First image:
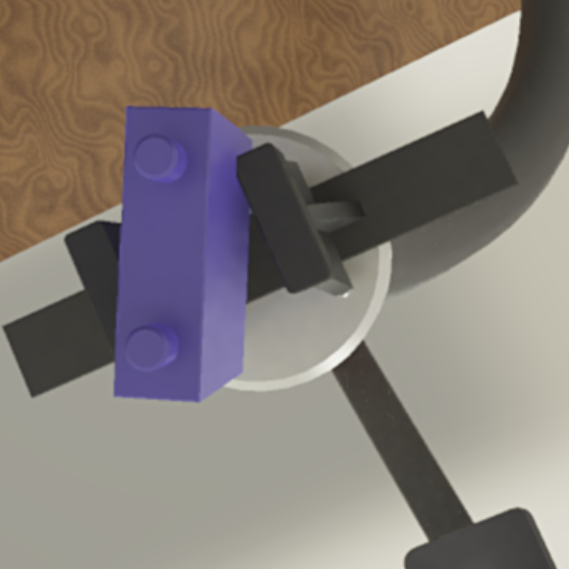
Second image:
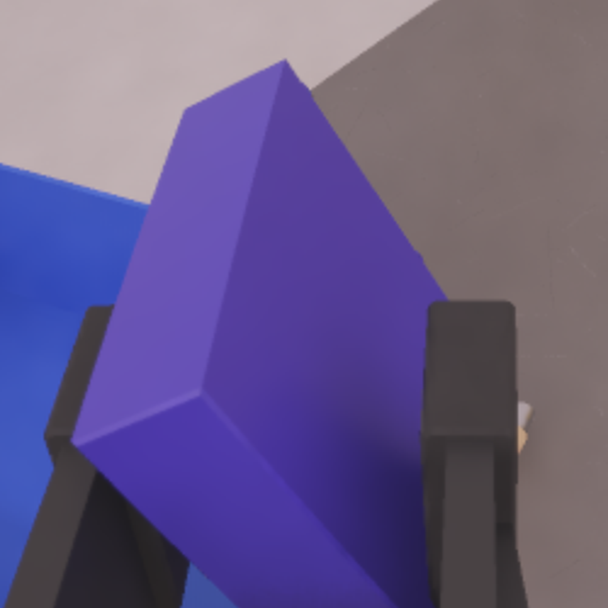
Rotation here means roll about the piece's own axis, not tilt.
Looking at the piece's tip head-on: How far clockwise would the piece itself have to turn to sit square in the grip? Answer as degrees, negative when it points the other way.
-26
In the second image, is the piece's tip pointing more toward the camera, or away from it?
away
